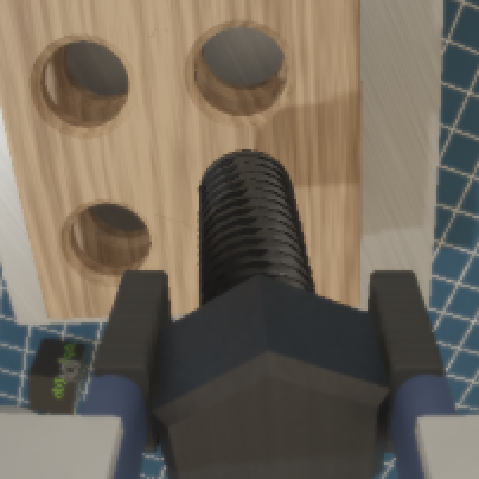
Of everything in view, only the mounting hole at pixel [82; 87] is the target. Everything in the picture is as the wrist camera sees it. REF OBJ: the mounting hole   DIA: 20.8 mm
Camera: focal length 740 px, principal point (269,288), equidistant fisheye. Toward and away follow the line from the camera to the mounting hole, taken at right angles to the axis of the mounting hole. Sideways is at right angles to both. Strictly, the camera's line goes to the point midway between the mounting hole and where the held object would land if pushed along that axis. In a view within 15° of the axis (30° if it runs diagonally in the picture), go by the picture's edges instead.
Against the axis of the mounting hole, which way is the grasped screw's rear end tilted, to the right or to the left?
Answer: Right
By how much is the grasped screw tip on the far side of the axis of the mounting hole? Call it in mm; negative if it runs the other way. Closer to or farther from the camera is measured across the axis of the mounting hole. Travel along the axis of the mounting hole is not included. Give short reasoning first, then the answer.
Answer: Leading end at (245,189), mounting hole at (82,87)
Gap along the axis ≈ 16.9 mm
Pushed straight in, it lands at (247,158)
Its miss has a component of 9.6 px further from the camera
Scale that way ≈ 4.15 px/mm
Offset = 9.6 / 4.15 = 2.3 mm
Answer: +2.3
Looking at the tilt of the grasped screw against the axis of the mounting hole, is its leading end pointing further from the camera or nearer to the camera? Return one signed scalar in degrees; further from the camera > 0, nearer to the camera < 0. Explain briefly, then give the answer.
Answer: Leading end at (245,189)
50 mm back along its center line: (264,357)
If it were straight, that would be at (236,329)
The difference has a component of 19.0 px further from the camera
At about 5.47 px/mm, that's 19.0 / 5.47 = 3.5 mm
Its rear end leans asin(3.5 / 50) = 4° that way, so its leading end points nearer to the camera
Answer: -4
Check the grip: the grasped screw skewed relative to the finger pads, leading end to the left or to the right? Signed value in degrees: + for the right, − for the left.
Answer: -5
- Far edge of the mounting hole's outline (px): (69,127)
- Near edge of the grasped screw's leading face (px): (262,153)
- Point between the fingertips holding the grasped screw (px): (269,312)
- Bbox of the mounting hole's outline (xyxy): [38, 42, 127, 130]
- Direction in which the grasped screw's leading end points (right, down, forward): [-0.08, -0.62, 0.78]
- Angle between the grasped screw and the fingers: 8 degrees
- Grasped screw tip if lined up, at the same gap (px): (63,111)
